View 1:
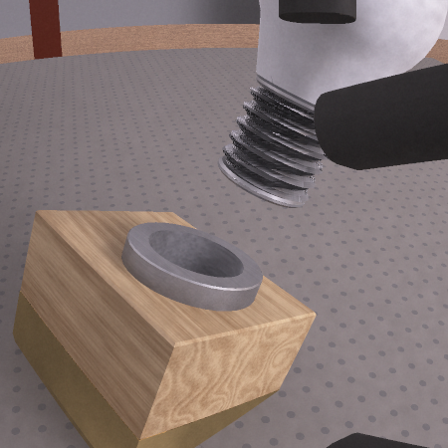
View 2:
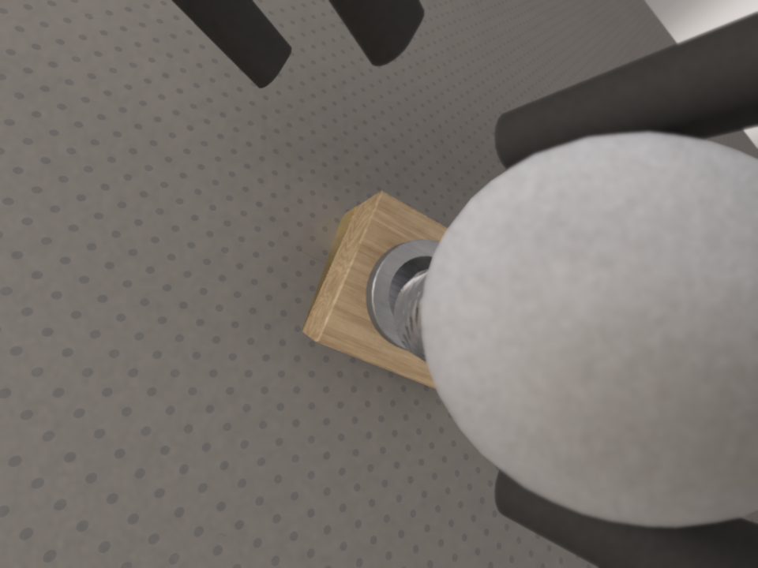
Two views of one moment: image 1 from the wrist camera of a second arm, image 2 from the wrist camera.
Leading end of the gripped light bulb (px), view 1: [260, 183]
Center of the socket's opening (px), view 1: [196, 252]
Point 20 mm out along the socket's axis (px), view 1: [220, 183]
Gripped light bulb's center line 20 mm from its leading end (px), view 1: [293, 115]
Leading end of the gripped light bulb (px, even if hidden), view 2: [437, 315]
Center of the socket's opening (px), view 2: [426, 296]
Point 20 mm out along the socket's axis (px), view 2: [458, 298]
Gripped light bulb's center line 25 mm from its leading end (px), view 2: [483, 316]
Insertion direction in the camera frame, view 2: [-0.35, 0.00, 0.94]
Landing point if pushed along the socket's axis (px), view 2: [402, 310]
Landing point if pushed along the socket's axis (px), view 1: [231, 261]
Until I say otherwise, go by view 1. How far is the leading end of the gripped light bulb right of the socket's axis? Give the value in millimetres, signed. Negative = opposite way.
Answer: 10
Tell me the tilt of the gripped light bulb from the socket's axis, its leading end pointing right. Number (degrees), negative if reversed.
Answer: -6
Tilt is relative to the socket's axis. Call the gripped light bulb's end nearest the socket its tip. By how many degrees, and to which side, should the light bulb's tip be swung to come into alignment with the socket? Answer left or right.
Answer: 6 degrees, right
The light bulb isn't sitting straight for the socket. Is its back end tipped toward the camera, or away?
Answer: Toward
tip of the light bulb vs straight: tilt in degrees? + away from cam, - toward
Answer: +6°
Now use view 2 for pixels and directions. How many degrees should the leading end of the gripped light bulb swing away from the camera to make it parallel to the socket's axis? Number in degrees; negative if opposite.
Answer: -7
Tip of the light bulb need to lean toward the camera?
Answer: Yes
